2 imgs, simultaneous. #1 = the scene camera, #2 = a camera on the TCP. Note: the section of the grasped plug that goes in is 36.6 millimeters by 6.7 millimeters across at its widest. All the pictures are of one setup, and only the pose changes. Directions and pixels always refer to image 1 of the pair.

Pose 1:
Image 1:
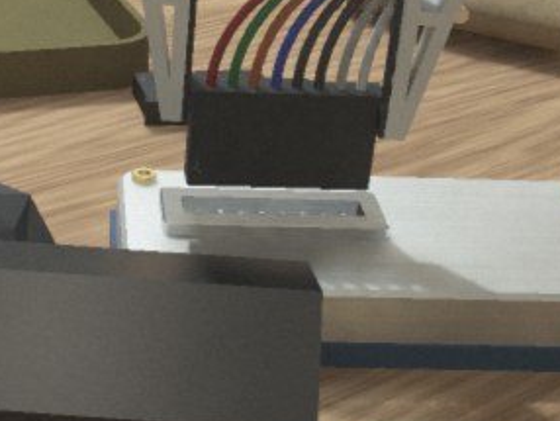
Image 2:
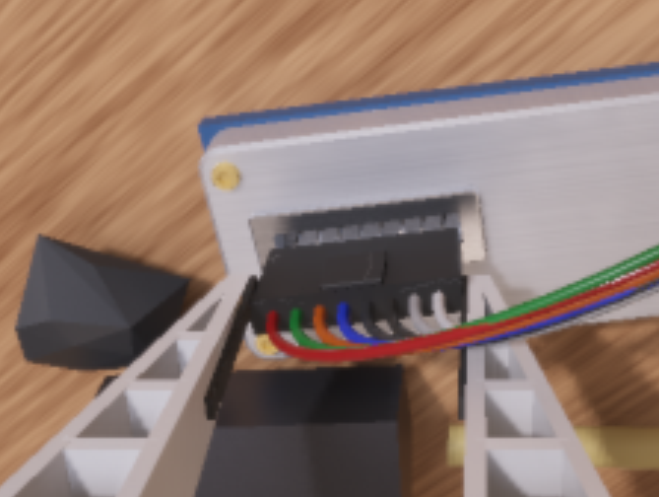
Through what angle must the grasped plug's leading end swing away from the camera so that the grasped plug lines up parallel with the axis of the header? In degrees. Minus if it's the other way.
0.0
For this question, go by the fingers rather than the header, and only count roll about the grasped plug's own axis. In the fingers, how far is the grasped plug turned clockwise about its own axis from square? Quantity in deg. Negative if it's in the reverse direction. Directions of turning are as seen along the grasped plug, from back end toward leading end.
-7.9
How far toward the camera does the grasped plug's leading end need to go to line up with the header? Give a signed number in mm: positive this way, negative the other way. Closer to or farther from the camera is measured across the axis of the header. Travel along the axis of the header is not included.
0.0
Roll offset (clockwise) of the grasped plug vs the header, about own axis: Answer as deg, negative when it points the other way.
0.0
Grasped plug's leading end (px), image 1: (275, 181)
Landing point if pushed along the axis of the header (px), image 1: (272, 206)

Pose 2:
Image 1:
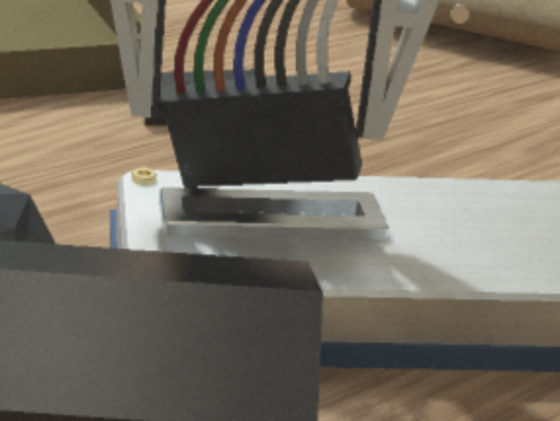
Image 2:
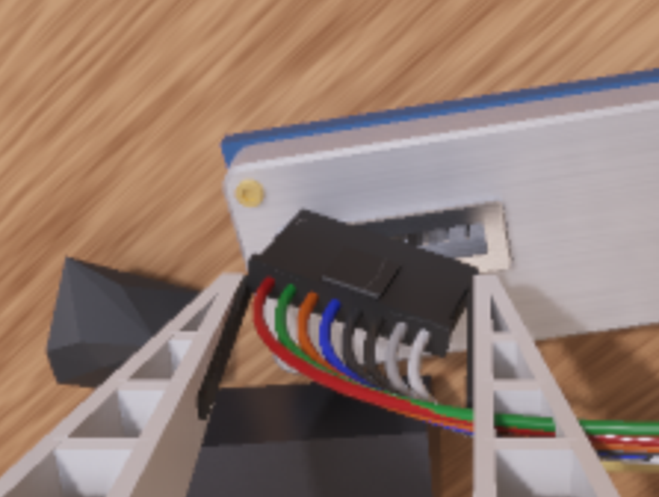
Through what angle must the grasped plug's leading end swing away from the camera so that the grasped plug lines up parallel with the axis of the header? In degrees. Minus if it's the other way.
-4.1
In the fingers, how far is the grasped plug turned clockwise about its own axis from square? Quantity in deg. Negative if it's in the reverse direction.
11.1
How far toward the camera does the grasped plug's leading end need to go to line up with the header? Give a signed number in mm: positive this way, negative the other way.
2.9
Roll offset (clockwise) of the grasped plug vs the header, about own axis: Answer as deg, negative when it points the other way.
21.4
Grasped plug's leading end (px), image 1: (271, 176)
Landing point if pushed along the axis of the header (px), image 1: (268, 199)

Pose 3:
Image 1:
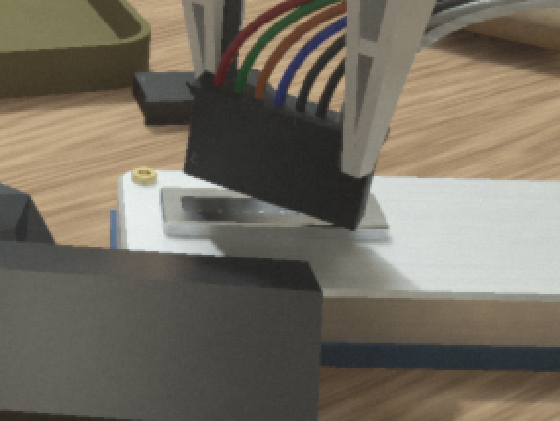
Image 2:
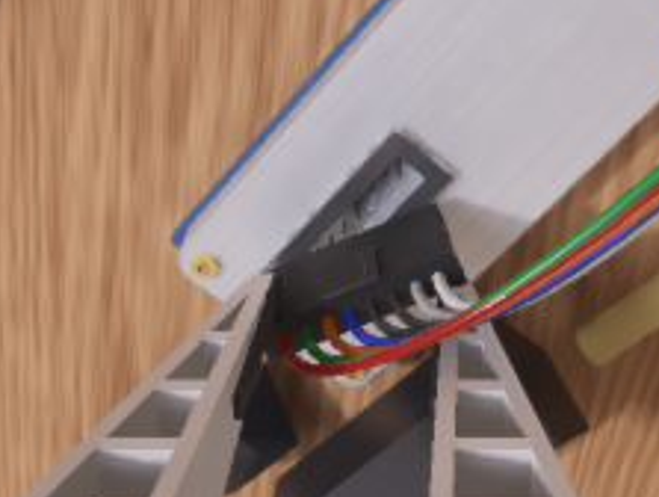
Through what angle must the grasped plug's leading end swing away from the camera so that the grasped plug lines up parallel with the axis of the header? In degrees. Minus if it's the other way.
-5.6
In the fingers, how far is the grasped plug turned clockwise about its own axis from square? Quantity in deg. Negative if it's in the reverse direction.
-20.7
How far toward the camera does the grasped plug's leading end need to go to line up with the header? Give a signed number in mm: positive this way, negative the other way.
-2.1
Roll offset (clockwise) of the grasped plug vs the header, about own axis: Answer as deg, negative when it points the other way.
26.8
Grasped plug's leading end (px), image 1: (271, 195)
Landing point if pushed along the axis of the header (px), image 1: (270, 211)
